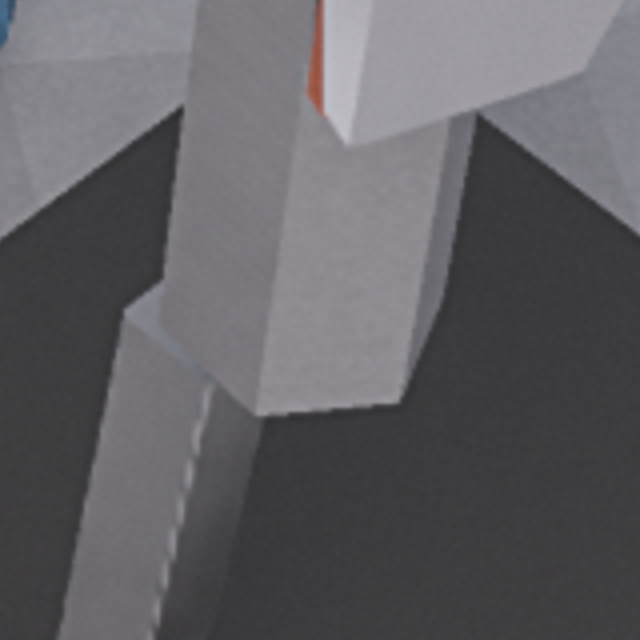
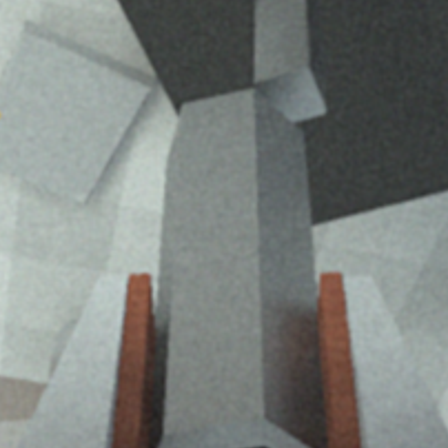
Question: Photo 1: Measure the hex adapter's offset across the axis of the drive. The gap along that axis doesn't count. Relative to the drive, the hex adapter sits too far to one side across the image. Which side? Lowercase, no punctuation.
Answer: right

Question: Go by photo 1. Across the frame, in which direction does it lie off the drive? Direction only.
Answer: right

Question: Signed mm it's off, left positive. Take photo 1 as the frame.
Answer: -4.6 mm

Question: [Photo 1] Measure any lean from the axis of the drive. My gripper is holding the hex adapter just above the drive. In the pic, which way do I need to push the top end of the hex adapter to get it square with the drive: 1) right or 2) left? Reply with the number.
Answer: 1

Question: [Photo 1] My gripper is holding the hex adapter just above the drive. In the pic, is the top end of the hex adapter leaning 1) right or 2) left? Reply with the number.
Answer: 2

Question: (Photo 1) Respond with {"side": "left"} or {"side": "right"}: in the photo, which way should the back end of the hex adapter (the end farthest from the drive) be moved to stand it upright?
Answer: {"side": "right"}

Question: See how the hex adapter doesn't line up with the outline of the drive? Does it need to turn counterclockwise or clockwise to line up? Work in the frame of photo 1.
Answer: counterclockwise

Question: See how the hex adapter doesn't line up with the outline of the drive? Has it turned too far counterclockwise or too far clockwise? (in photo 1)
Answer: clockwise

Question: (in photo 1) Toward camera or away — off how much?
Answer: 3.8 mm toward the camera.

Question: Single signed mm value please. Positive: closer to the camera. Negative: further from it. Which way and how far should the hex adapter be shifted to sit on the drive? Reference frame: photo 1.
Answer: -3.8

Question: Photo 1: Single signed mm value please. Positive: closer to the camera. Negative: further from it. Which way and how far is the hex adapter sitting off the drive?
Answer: 3.8
